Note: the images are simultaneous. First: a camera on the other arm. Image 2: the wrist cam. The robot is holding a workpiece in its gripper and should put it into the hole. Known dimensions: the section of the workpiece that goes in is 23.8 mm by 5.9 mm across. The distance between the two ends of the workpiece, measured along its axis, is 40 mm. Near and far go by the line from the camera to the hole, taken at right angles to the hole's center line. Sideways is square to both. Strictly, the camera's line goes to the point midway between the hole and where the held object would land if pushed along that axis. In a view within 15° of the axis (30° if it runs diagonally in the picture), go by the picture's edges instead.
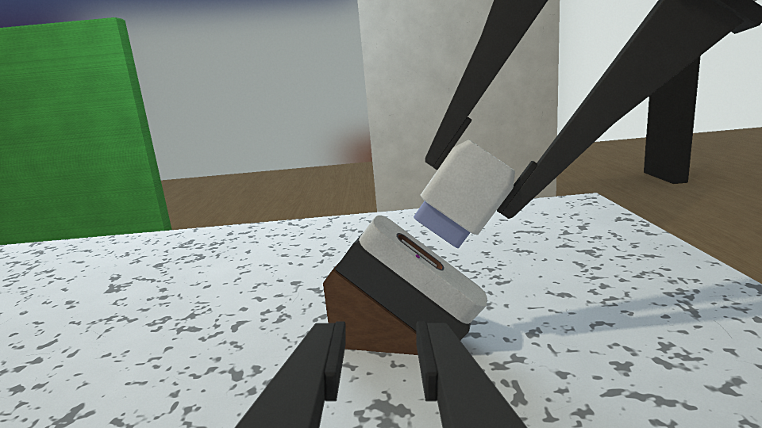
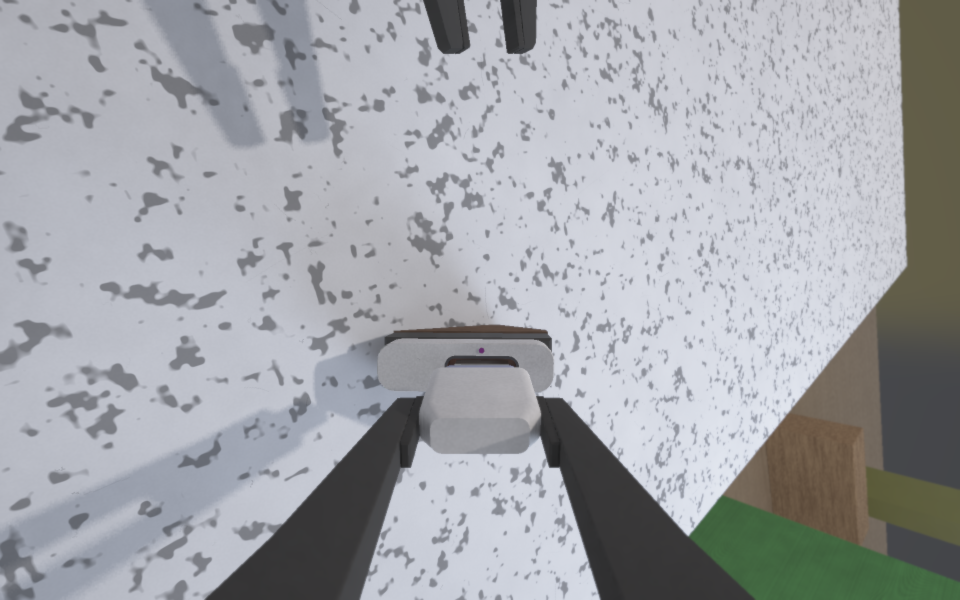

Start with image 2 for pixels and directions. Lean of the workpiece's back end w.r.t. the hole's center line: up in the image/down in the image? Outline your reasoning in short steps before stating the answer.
Tip at (480, 373)
30 mm back along its center line: (480, 416)
If it were straight, that would be at (475, 397)
The difference has a component of 18.7 px down in the image
At about 3.95 px/mm, that's 18.7 / 3.95 = 4.7 mm
Its back end leans asin(4.7 / 30) = 9° that way, so its tip points up in the image
So: down
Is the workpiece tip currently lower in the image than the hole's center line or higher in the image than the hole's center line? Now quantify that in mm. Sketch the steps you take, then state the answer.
Tip at (480, 373), hole at (481, 367)
Gap along the axis ≈ 11.8 mm
Pushed straight in, it lands at (481, 367)
Its miss has a component of 0.3 px up in the image
Scale that way ≈ 2.87 px/mm
Offset = 0.3 / 2.87 = 0.1 mm
So: higher, 0.1 mm
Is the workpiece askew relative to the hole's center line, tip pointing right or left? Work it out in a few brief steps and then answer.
Tip at (480, 373)
30 mm back along its center line: (480, 416)
If it were straight, that would be at (475, 397)
The difference has a component of 4.6 px right
At about 3.98 px/mm, that's 4.6 / 3.98 = 1.2 mm
Its back end leans asin(1.2 / 30) = 2° that way, so its tip points left
So: left
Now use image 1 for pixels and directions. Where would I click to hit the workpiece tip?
(435, 232)
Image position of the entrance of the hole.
(420, 251)
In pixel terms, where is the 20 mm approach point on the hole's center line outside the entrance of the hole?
(447, 218)
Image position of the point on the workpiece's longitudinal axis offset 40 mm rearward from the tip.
(491, 155)
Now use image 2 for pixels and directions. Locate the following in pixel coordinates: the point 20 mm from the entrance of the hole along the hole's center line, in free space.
(479, 379)
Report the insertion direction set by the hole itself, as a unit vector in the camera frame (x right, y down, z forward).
[0.04, -0.03, 1.00]
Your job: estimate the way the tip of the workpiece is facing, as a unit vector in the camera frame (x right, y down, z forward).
[0.00, -0.19, 0.98]
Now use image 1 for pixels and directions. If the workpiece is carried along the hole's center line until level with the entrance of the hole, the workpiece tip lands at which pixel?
(420, 251)
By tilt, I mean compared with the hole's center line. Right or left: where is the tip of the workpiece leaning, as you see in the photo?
right
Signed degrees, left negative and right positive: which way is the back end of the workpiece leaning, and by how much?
-3°
